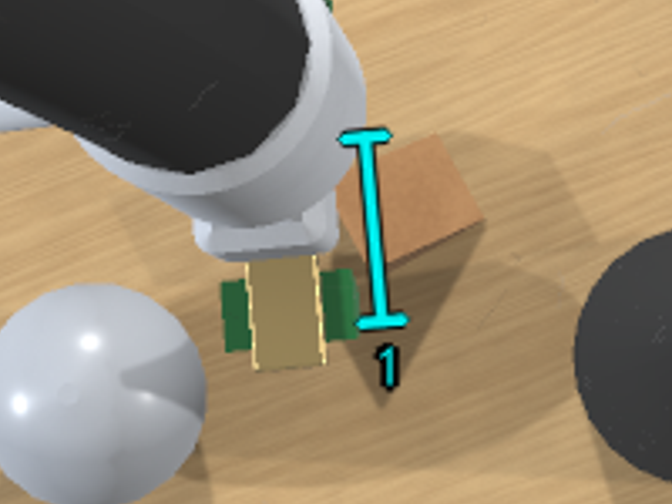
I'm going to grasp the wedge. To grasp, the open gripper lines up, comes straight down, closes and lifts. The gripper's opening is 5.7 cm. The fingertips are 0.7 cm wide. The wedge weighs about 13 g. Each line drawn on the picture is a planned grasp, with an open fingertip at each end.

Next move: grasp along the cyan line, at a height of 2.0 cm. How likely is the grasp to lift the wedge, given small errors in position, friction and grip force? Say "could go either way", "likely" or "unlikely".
likely
